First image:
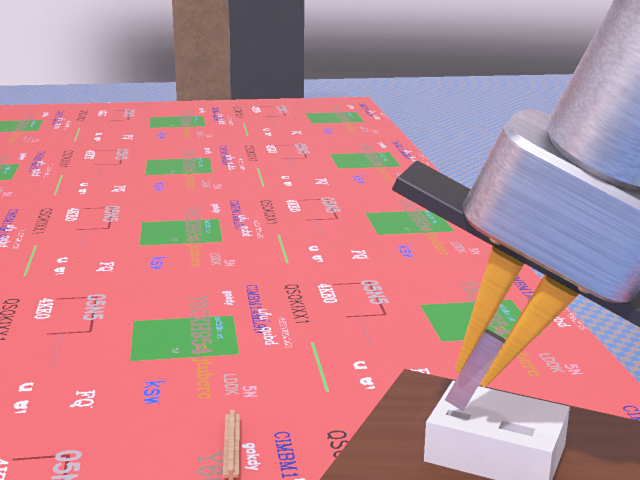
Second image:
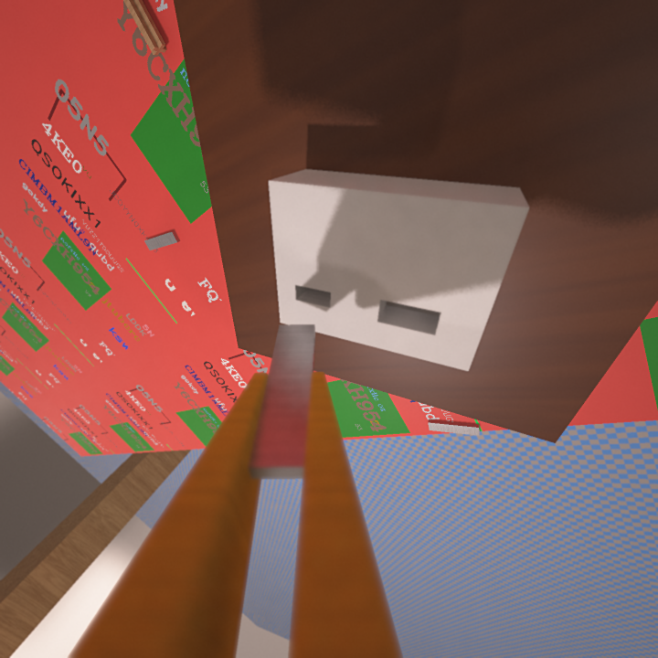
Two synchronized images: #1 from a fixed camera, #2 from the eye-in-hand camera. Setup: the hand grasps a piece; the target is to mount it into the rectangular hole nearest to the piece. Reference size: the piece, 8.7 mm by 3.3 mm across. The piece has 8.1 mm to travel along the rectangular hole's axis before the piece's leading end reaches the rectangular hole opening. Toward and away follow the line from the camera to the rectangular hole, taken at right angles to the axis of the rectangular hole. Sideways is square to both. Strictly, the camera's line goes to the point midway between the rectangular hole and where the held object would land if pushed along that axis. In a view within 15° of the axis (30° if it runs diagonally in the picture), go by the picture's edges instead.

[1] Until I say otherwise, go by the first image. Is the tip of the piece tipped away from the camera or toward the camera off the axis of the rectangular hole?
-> Away
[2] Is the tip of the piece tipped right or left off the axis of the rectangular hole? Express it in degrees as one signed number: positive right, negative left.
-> -21.5
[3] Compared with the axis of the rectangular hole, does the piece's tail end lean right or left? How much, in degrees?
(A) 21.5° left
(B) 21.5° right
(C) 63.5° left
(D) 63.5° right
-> B
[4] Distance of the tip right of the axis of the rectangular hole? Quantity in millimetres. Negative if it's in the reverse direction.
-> -2
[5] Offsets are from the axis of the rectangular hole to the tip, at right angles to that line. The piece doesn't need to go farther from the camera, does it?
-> Yes, it does.
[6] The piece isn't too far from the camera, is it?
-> No, it isn't.
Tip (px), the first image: (454, 403)
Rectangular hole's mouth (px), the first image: (458, 414)
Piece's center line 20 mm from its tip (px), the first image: (476, 367)
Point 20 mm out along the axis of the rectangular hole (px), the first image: (461, 372)
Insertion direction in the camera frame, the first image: [-0.01, 0.93, 0.36]
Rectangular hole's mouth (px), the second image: (312, 296)
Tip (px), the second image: (297, 329)
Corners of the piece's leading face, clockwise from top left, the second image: (279, 324), (314, 324), (315, 335), (280, 335)
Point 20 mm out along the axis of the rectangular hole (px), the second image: (272, 338)
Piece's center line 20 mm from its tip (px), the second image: (289, 389)
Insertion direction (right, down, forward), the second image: [0.38, -0.52, 0.76]
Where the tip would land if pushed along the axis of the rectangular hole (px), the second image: (311, 314)
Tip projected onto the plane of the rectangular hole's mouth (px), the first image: (453, 421)
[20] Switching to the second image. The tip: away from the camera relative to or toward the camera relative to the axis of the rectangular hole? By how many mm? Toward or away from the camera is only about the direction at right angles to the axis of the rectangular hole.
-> 5 mm away
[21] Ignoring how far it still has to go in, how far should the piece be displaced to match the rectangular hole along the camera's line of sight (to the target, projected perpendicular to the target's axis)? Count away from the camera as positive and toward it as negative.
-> -5 mm
